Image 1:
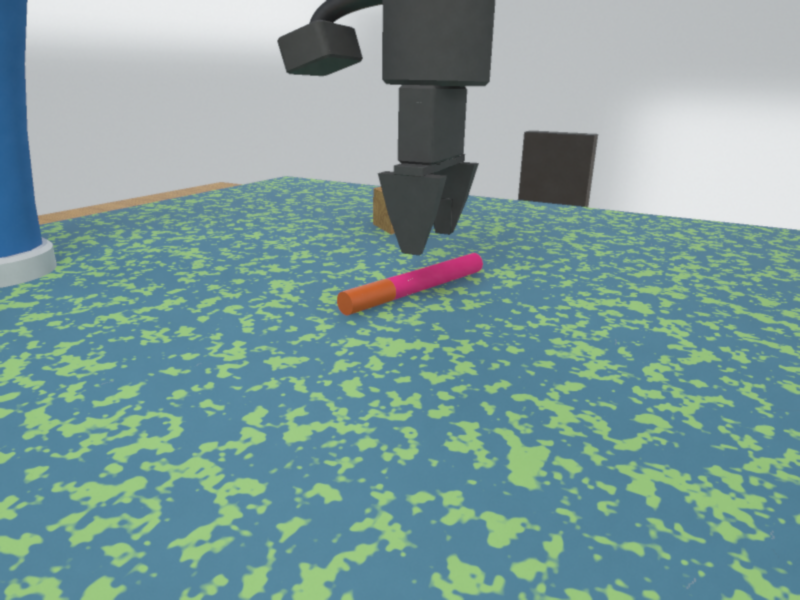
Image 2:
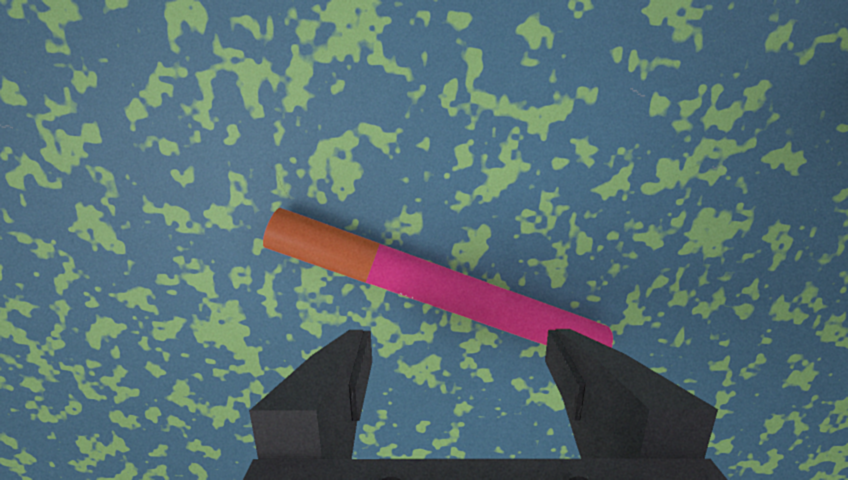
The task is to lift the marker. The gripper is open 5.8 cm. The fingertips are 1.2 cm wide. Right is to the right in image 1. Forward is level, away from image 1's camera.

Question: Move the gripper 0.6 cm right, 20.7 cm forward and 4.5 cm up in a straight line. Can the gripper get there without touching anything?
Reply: Yes.
